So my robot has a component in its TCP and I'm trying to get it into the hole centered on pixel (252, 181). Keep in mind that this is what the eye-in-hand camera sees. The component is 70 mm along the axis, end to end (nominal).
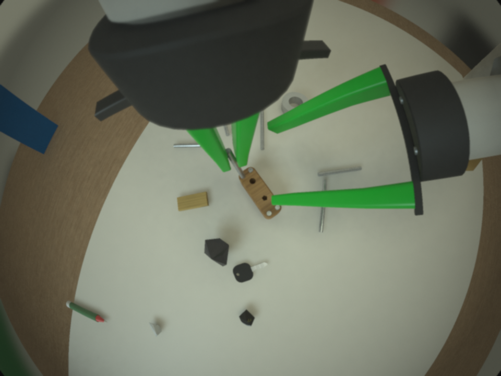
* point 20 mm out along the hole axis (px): (251, 176)
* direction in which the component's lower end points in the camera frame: [0.15, 0.25, 0.96]
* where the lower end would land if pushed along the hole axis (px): (243, 177)
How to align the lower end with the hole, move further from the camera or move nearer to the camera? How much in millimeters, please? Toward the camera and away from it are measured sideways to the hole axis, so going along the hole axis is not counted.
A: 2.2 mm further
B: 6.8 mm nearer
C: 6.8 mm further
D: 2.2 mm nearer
B
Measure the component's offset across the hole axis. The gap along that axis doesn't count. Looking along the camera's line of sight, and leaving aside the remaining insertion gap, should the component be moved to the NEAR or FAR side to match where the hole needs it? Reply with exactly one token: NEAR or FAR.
NEAR
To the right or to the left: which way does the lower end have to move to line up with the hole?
right
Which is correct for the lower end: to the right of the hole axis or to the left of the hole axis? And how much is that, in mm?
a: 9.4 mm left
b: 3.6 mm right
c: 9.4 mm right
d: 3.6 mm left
a
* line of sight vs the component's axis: 21 deg
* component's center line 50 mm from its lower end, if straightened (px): (237, 160)
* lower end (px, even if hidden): (243, 176)
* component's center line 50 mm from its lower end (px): (233, 159)
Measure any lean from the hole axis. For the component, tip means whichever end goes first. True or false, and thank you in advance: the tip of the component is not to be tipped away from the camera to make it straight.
False
